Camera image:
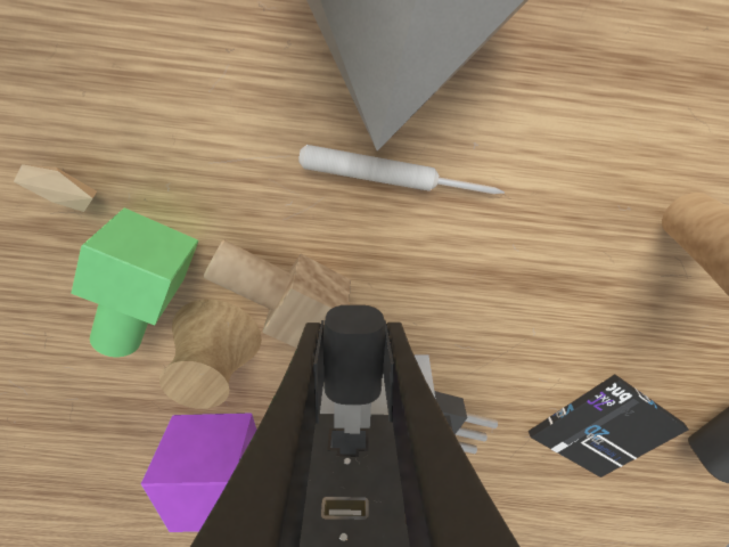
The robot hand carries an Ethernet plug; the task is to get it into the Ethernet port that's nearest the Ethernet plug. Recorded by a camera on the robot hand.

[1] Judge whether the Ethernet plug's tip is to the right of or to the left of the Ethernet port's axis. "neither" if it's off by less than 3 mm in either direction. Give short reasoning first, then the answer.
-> Tip at (352, 420), Ethernet port at (348, 439)
Gap along the axis ≈ 10.4 mm
Pushed straight in, it lands at (352, 439)
Its miss has a component of 3.8 px to the right
Scale that way ≈ 2.87 px/mm
Offset = 3.8 / 2.87 = 1.3 mm
Answer: neither

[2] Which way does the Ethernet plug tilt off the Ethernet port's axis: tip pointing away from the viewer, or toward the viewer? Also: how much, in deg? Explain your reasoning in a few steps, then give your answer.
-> Tip at (352, 420)
30 mm back along its center line: (353, 352)
If it were straight, that would be at (351, 354)
The difference has a component of 2.0 px away from the viewer
At about 2.36 px/mm, that's 2.0 / 2.36 = 0.8 mm
Its tail end leans asin(0.8 / 30) = 2° that way, so its tip points toward the viewer
Answer: 2 deg toward

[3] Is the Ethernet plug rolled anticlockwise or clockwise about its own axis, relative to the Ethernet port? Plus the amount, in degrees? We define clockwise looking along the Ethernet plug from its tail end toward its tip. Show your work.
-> Across its tip, its midline runs from (334, 420) to (369, 420)
Matched to the Ethernet port, that would run from (334, 419) to (369, 420)
So it's rolled about 2° anticlockwise
Answer: 2 deg anticlockwise
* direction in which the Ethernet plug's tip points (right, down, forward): [-0.03, 0.85, 0.52]
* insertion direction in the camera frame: [-0.01, 0.84, 0.55]
